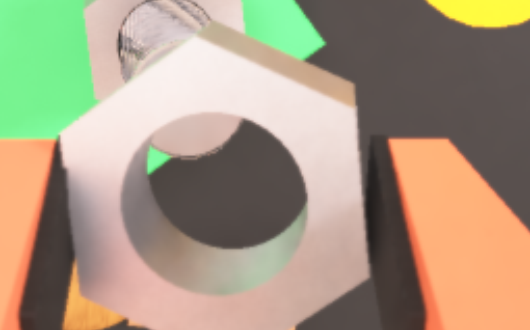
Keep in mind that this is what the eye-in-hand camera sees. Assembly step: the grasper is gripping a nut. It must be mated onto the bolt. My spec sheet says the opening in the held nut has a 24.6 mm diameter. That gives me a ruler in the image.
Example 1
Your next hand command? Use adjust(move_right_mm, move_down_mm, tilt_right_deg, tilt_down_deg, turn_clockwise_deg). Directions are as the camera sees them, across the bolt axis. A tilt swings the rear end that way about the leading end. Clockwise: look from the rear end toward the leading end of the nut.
adjust(-2.2, 0.2, 13, 2, 0)
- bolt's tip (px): x=188, y=100
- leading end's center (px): x=229, y=168
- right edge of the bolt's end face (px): x=245, y=98

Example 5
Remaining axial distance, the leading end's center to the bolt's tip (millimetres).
Unclear when looking along the axis: probably 45 to 68 mm. A look from the side would settle it.
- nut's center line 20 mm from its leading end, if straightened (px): x=247, y=209
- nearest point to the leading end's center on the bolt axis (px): x=214, y=170
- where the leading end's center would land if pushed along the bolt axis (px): x=200, y=98
